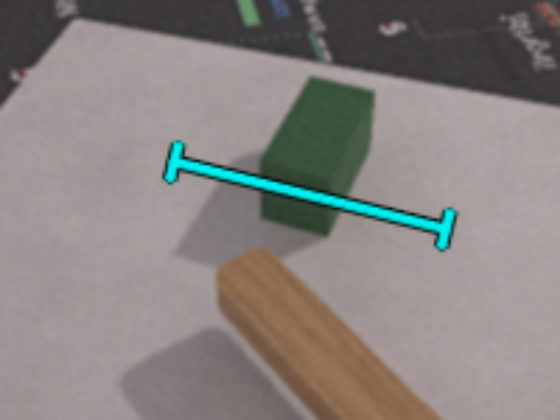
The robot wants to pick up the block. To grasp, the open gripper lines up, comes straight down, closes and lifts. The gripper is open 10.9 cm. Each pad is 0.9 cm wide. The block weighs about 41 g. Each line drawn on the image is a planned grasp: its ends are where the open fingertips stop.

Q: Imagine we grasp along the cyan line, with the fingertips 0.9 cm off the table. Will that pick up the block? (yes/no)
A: yes
